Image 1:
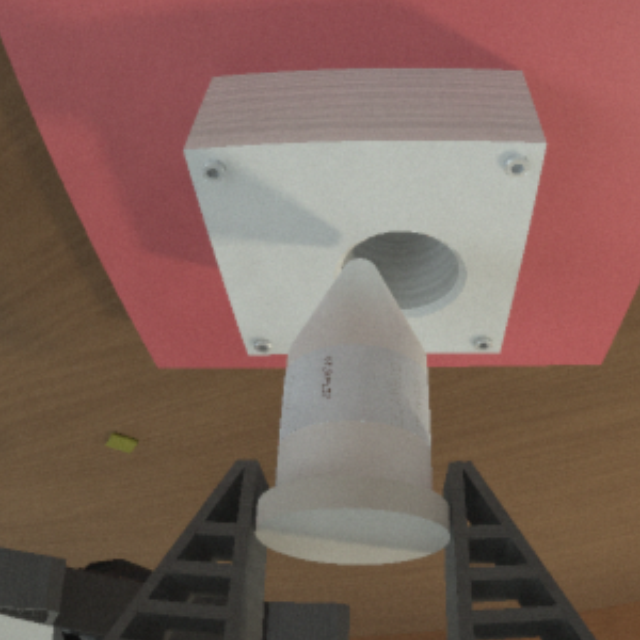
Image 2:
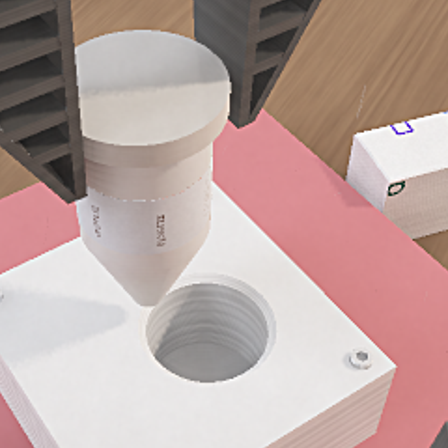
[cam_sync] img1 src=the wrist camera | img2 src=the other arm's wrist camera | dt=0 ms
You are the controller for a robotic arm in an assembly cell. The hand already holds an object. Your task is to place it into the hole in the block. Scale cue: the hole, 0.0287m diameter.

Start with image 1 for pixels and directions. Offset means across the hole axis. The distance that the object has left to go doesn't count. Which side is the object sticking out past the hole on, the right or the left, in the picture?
left

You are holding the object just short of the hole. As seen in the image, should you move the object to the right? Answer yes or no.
Yes

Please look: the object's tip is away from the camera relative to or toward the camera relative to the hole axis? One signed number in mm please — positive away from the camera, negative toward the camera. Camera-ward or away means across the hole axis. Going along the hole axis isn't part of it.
-10.6

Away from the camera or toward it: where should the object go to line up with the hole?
Away from it
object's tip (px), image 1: [360, 269]
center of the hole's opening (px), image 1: [400, 278]
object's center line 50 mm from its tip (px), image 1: [353, 481]
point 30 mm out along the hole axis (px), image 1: [402, 385]
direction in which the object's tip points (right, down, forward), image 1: [0.00, -0.82, 0.58]
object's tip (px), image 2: [148, 295]
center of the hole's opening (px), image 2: [207, 326]
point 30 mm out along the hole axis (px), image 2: [209, 239]
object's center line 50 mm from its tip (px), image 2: [140, 130]
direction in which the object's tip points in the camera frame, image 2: [0.03, 0.67, 0.74]
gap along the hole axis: 6.5 mm
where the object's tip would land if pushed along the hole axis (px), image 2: [148, 312]
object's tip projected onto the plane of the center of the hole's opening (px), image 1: [360, 248]
